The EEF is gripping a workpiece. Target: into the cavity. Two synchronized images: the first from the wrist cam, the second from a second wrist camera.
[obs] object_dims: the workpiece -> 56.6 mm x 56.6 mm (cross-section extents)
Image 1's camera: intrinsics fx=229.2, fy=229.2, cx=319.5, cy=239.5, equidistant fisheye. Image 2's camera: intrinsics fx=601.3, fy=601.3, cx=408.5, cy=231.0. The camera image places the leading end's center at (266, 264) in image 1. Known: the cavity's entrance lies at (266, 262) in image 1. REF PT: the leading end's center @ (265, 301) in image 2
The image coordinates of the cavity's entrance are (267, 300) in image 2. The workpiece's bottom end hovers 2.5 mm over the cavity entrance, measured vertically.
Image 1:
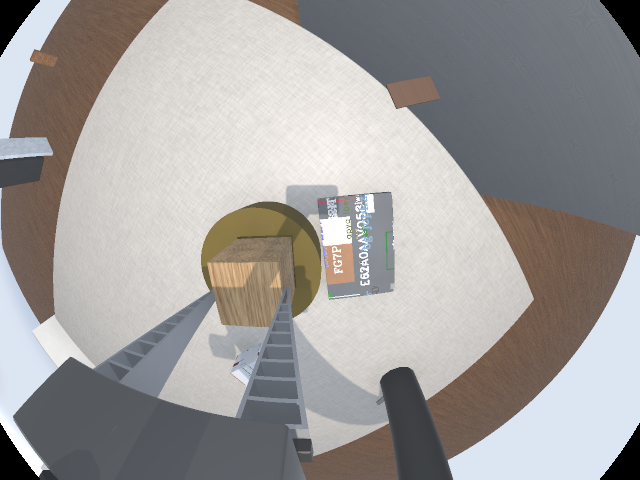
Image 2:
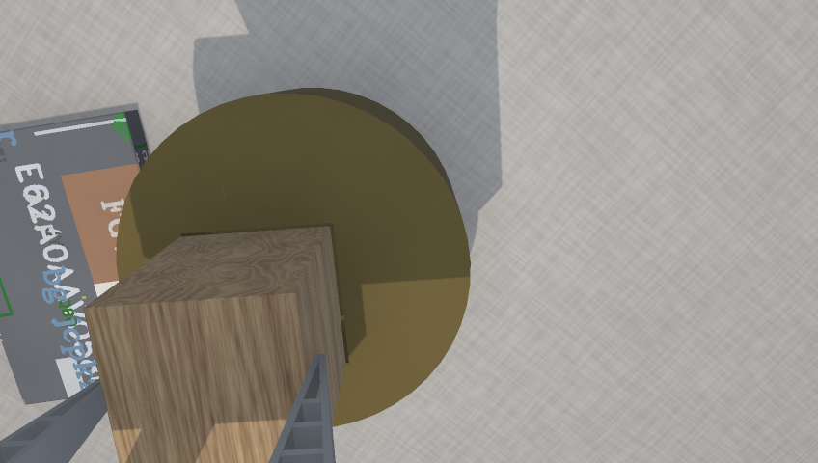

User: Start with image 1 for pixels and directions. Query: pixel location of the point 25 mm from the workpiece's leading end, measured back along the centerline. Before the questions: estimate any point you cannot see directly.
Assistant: (260, 273)
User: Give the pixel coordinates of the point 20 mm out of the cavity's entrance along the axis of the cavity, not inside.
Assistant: (262, 270)
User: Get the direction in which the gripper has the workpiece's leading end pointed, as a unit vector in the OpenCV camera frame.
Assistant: [0.00, -0.26, 0.96]
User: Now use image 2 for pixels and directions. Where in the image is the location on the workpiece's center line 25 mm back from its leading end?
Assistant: (248, 328)
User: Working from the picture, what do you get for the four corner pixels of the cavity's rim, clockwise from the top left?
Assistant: (180, 233), (333, 222), (349, 362), (205, 372)
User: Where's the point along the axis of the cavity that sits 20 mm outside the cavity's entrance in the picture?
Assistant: (254, 320)
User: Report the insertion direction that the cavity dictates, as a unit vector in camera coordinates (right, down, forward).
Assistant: [0.01, -0.26, 0.96]
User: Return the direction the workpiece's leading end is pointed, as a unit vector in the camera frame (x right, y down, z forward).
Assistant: [0.00, -0.26, 0.96]
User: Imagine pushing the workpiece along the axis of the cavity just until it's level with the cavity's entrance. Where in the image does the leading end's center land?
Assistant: (267, 299)
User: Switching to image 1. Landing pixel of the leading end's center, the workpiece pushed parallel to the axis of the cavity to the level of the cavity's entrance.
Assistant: (266, 263)
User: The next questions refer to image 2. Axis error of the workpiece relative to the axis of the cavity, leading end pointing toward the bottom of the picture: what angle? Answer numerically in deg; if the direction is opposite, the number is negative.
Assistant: 0
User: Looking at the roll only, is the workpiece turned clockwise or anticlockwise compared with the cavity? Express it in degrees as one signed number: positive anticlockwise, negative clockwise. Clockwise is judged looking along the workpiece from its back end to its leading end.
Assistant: 0
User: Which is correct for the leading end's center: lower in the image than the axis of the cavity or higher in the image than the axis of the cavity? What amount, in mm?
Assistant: 0.5 mm higher
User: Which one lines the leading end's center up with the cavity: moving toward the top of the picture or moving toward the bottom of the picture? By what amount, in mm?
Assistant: 0.5 mm down
